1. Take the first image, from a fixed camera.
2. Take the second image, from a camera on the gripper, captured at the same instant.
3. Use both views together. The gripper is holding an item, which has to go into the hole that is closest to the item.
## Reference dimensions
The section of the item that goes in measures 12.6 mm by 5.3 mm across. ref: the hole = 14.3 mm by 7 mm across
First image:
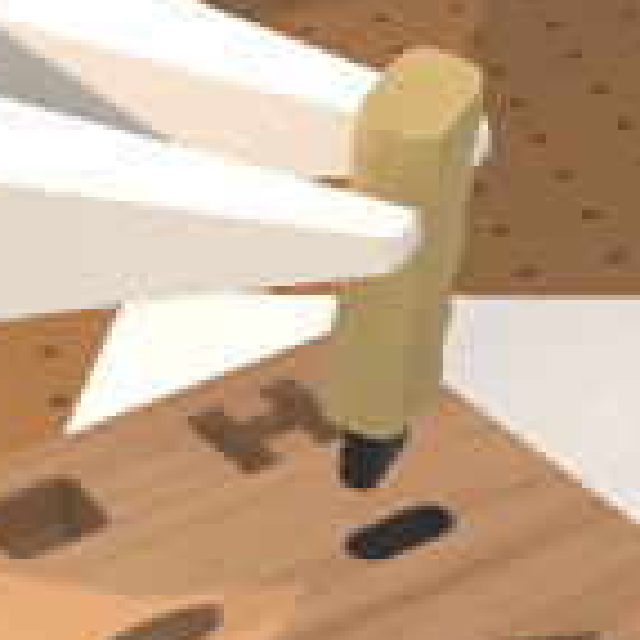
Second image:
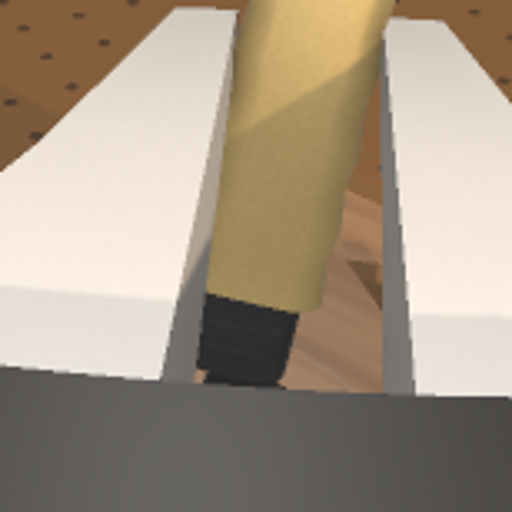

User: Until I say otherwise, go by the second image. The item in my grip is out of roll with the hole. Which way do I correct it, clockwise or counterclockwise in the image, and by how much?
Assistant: Clockwise, by 31°.

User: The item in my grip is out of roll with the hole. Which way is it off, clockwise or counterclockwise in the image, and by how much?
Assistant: Counterclockwise, by 31°.

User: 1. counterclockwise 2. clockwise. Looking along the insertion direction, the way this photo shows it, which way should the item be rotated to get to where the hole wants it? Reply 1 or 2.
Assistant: 2

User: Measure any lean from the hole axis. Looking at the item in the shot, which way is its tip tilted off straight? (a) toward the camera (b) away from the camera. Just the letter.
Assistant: a

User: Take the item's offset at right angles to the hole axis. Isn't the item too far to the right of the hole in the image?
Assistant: No

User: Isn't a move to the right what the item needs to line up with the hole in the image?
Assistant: Yes

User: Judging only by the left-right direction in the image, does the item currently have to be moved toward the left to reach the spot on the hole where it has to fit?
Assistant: No

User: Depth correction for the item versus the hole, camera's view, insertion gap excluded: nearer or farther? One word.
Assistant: farther

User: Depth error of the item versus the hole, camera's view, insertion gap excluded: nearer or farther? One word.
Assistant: nearer

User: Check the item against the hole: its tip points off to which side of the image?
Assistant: Left
